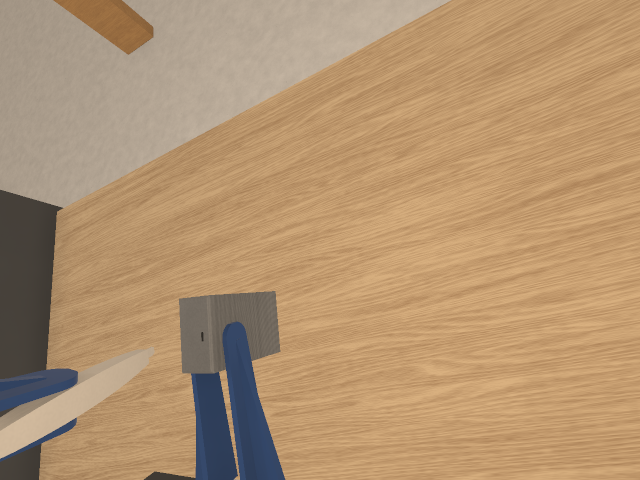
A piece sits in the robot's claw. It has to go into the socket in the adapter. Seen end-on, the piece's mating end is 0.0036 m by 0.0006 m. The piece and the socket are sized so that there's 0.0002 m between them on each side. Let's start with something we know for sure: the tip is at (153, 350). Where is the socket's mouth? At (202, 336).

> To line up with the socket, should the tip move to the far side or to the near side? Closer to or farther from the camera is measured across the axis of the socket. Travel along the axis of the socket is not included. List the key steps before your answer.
Tip at (153, 350), socket at (202, 336)
Gap along the axis ≈ 22.7 mm
Pushed straight in, it lands at (196, 341)
Its miss has a component of 6.6 px to the far side
Scale that way ≈ 1.69 px/mm
Offset = 6.6 / 1.69 = 3.9 mm
So: Near side
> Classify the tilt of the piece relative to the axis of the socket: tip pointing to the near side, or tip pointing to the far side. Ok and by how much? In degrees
Far side, 15 degrees
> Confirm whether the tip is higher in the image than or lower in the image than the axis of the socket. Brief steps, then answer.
Tip at (153, 350), socket at (202, 336)
Gap along the axis ≈ 22.7 mm
Pushed straight in, it lands at (196, 341)
Its miss has a component of 3.2 px toward the bottom of the picture
Scale that way ≈ 2.29 px/mm
Offset = 3.2 / 2.29 = 1.4 mm
So: Lower
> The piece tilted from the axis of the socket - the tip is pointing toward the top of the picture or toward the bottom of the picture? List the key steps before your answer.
Tip at (153, 350)
50 mm back along its center line: (41, 414)
If it were straight, that would be at (2, 381)
The difference has a component of 40.7 px toward the bottom of the picture
At about 3.85 px/mm, that's 40.7 / 3.85 = 10.6 mm
Its back end leans asin(10.6 / 50) = 12° that way, so its tip points toward the top of the picture
So: Up
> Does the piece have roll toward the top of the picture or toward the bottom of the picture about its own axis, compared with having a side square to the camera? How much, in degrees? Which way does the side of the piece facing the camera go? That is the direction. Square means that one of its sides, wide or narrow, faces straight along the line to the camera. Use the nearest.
Can't tell exactly from this view: probably between 21 degrees down and 60 degrees down. A closer look or another angle would help.
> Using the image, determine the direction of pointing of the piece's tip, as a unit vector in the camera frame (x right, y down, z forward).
[0.16, -0.06, 0.99]
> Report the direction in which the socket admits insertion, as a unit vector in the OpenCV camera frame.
[0.45, 0.09, 0.89]
